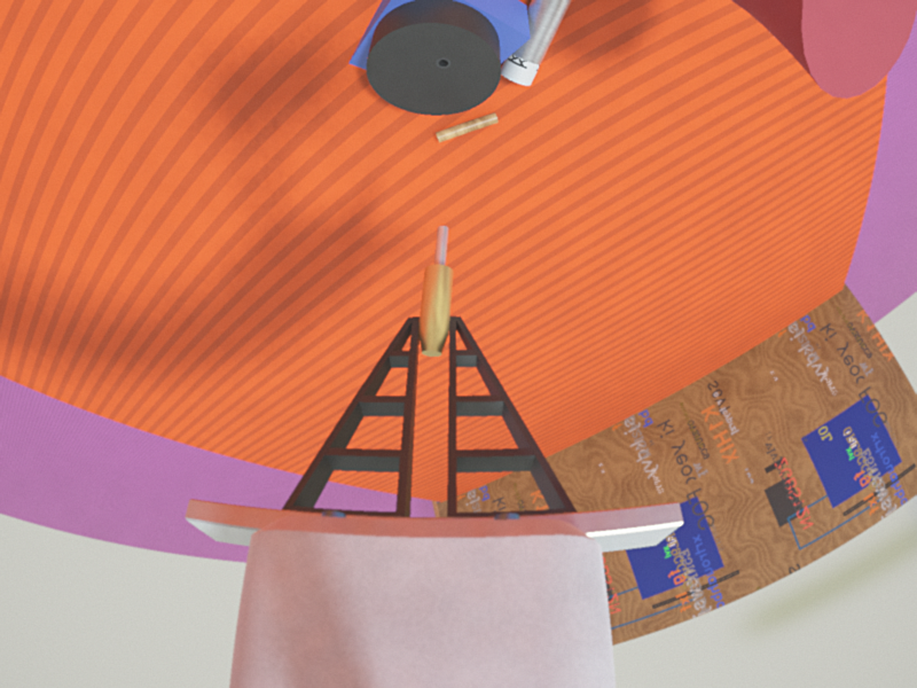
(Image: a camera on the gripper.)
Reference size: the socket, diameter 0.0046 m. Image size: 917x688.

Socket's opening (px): [443, 63]
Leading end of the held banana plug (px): [443, 227]
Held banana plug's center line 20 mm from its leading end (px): [438, 276]
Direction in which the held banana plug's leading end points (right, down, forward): [0.06, -0.94, 0.33]
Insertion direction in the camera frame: [0.03, -0.98, 0.21]
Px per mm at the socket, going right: 2.2
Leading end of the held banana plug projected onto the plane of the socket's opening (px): [451, 62]
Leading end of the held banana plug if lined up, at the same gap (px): [432, 228]

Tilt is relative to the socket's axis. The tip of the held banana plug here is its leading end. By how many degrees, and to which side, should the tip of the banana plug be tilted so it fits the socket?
2.3° to the left

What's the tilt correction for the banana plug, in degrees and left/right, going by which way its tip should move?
2.3° left

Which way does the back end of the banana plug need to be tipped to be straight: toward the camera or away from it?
The back end needs to be tipped away from the camera.

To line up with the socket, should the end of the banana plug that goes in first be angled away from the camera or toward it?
toward
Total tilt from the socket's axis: 7.5°
